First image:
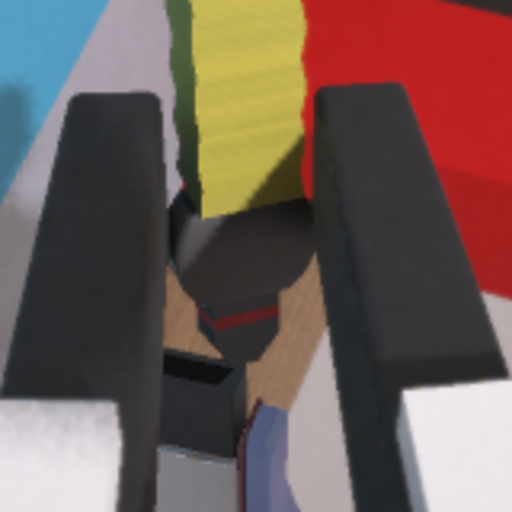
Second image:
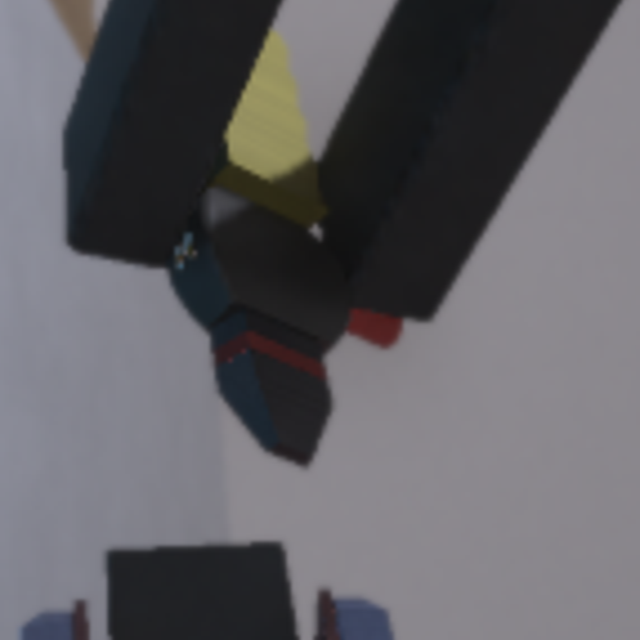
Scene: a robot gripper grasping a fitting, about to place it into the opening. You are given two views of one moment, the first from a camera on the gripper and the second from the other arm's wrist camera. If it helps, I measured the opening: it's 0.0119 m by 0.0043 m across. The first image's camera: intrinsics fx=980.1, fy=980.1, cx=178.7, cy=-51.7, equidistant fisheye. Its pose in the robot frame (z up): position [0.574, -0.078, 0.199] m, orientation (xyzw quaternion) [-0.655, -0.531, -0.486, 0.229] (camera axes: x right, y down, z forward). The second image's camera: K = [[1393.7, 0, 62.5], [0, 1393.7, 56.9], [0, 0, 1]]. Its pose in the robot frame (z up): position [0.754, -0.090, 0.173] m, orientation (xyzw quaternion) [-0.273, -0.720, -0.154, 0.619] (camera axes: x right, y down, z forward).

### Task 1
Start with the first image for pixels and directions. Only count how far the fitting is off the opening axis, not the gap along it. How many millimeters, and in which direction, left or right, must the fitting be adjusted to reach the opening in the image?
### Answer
7.3 mm, left
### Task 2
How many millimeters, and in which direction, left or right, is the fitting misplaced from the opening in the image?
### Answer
7.3 mm, right
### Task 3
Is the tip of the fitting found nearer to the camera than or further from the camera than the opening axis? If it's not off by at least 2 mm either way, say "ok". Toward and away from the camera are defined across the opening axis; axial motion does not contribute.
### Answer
nearer
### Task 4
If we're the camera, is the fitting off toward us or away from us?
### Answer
toward us
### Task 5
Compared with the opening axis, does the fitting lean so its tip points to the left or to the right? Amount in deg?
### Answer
0 degrees
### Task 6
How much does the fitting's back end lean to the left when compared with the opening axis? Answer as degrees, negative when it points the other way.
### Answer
0
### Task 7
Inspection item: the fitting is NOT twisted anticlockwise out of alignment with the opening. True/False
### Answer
False
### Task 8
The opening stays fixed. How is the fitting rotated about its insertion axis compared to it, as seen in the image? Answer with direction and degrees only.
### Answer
counterclockwise 35 degrees
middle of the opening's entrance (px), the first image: (192, 370)
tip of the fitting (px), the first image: (243, 360)
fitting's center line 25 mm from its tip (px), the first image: (240, 217)
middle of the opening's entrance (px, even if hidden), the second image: (195, 571)
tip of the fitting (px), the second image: (291, 455)
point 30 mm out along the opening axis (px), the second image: (169, 313)
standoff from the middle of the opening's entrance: 8.4 mm
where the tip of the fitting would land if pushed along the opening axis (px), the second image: (306, 537)
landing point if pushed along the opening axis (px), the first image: (244, 400)
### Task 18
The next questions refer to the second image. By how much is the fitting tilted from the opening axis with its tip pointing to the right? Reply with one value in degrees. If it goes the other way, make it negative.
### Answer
0
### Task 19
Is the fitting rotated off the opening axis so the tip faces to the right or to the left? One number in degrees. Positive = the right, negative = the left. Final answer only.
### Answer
0
